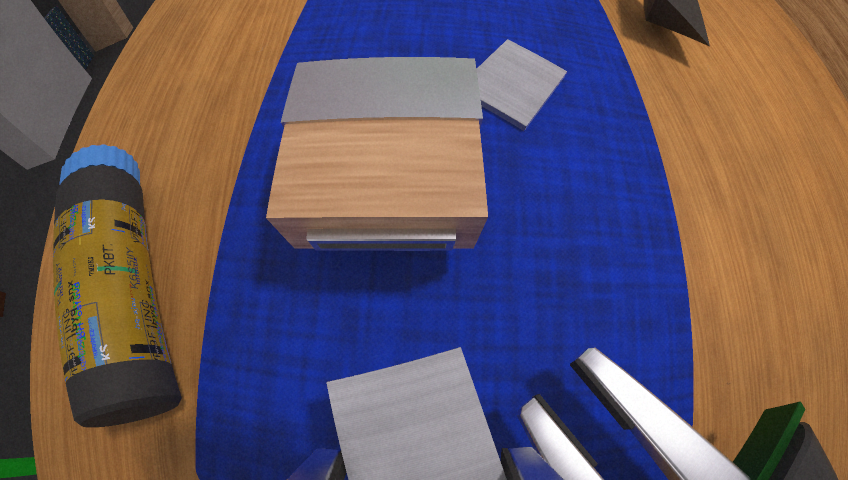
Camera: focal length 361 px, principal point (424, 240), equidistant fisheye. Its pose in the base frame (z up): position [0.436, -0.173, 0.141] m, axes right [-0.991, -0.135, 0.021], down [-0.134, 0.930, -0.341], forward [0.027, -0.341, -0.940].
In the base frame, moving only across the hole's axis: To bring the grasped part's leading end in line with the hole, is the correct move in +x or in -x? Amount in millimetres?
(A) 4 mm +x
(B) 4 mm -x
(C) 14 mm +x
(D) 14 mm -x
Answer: A
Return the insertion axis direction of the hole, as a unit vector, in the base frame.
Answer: [0.14, -0.99, 0.00]
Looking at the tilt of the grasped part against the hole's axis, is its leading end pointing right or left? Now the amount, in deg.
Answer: Left, 14 degrees
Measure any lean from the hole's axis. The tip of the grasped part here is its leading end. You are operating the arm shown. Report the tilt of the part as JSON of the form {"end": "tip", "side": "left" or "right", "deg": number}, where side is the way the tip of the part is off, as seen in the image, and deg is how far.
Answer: {"end": "tip", "side": "left", "deg": 14}
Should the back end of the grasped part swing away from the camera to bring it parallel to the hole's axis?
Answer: Yes
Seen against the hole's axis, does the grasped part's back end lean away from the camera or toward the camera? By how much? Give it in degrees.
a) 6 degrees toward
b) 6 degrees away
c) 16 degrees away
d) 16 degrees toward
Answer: d
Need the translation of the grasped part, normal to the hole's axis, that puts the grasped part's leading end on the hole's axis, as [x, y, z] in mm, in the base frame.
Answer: [4.2, 0.6, 0.0]
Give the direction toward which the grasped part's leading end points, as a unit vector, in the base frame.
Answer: [0.39, -0.89, -0.24]
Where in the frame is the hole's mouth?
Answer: (381, 246)
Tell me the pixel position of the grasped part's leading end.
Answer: (394, 367)
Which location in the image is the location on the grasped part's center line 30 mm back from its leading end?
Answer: (424, 471)
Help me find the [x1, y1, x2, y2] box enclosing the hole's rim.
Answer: [316, 243, 446, 248]
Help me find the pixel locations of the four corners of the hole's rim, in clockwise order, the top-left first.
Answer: (316, 243), (446, 243), (445, 248), (320, 248)
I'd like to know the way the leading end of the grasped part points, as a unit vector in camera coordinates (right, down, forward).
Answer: [-0.28, -0.79, 0.54]
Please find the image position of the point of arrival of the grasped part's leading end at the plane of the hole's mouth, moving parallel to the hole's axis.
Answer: (395, 246)
